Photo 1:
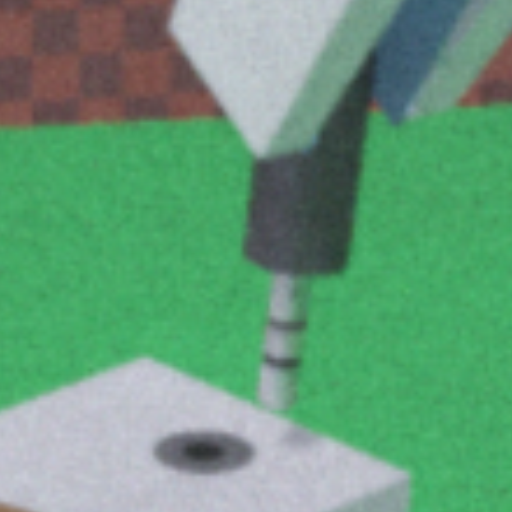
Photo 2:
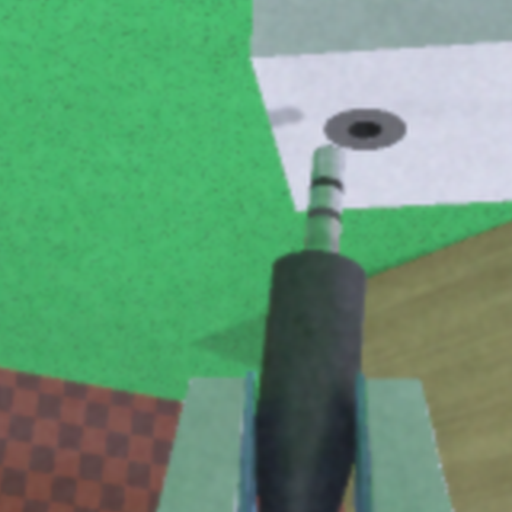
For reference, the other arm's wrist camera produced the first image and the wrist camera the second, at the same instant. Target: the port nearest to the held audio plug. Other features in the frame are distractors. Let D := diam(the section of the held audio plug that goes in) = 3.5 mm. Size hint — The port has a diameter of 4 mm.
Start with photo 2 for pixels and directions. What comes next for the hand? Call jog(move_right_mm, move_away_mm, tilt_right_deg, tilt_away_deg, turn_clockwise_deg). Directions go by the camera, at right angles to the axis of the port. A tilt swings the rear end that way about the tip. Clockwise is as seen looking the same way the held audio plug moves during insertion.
jog(3.9, 5.4, 4, 3, 0)
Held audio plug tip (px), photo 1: (276, 404)
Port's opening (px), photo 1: (203, 452)
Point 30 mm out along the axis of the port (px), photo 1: (209, 134)
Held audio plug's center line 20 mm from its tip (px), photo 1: (303, 191)
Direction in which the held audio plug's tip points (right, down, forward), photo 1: [-0.09, 0.86, 0.50]
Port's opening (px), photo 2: (365, 129)
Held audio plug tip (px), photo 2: (329, 150)
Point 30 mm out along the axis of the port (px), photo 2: (371, 400)
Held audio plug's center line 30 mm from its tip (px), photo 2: (305, 435)
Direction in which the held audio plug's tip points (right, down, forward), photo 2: [0.10, -0.75, 0.66]
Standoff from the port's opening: 5.6 mm
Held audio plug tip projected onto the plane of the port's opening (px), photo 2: (329, 104)
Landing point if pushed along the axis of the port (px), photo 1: (274, 461)

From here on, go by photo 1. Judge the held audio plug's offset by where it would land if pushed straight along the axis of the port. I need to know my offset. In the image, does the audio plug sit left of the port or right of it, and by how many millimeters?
Right of it, 6.4 mm

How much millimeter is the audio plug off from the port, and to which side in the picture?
6.4 mm to the right
